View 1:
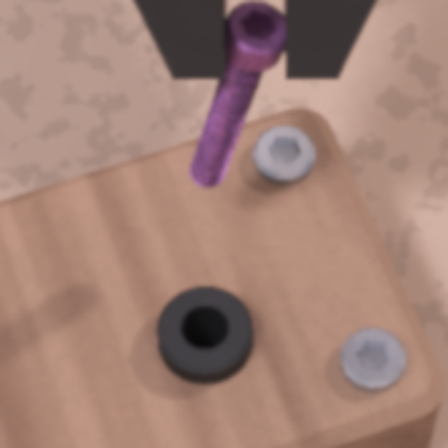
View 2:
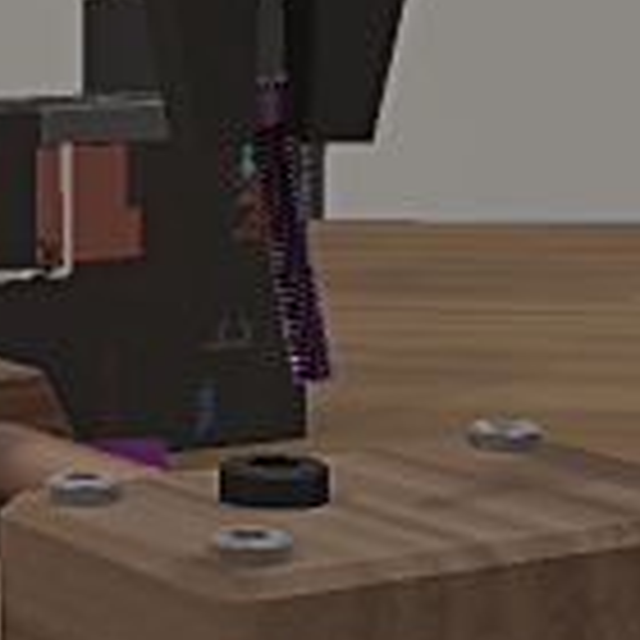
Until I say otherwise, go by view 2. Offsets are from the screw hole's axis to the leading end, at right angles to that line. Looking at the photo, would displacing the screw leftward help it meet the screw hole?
Yes
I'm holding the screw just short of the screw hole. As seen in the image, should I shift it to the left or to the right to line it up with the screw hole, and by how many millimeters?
To the left, 2.7 mm
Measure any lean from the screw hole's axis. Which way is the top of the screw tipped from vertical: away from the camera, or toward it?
toward
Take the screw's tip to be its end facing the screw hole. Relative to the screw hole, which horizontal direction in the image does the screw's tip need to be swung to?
Left
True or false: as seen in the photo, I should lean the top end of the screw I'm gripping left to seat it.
False
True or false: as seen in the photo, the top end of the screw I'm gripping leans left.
True
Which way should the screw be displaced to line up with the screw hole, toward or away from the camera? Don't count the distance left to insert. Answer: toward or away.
away
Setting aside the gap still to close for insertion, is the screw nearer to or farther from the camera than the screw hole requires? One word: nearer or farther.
nearer
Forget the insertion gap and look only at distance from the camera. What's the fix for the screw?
Move it away from the camera.
